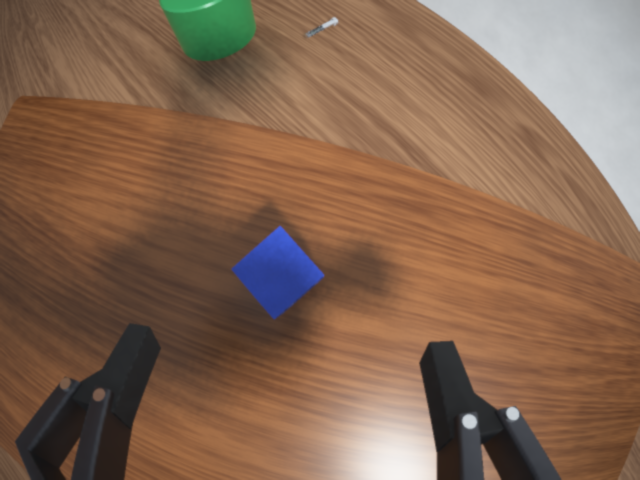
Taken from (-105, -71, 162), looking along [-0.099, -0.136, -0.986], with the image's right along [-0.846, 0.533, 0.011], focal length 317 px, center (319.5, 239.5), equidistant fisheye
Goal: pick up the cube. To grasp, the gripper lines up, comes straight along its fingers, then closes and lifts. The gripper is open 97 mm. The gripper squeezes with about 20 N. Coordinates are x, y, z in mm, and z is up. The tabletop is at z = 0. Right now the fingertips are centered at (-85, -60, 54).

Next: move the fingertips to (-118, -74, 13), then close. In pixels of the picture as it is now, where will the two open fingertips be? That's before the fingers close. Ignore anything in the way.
(234, 268) and (432, 275)

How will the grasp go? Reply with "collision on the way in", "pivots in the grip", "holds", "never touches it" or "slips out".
holds
